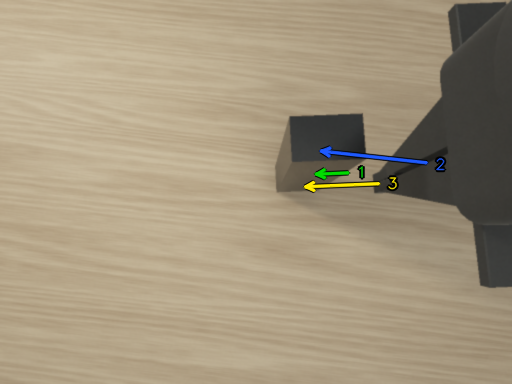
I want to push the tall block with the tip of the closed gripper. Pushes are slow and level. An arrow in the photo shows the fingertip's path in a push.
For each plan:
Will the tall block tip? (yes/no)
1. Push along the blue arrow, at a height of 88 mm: yes
